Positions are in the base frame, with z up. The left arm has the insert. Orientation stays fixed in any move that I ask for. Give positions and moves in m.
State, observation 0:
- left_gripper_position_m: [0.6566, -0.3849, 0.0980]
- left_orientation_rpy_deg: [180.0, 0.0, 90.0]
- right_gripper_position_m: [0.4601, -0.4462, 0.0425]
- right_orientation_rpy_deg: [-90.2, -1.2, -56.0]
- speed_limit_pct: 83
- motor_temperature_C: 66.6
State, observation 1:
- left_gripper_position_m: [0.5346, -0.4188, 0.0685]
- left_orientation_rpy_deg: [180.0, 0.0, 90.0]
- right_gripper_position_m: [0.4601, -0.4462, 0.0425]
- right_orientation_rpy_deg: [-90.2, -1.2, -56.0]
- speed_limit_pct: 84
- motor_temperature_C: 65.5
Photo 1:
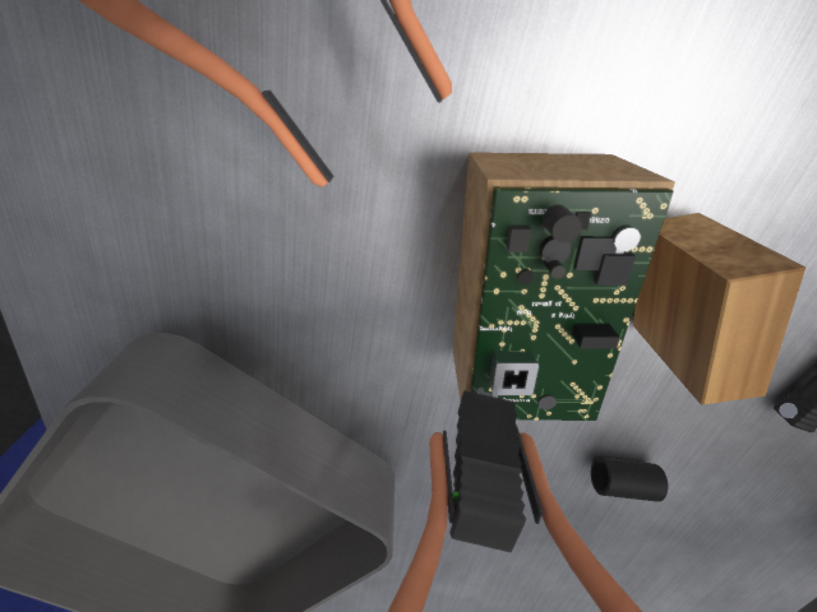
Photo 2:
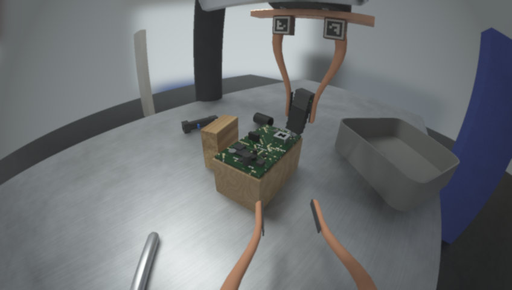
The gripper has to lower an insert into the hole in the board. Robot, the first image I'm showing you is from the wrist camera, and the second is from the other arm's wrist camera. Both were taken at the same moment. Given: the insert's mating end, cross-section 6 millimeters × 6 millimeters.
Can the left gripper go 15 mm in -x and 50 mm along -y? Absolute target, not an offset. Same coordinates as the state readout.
[0.5196, -0.4688, 0.0685]
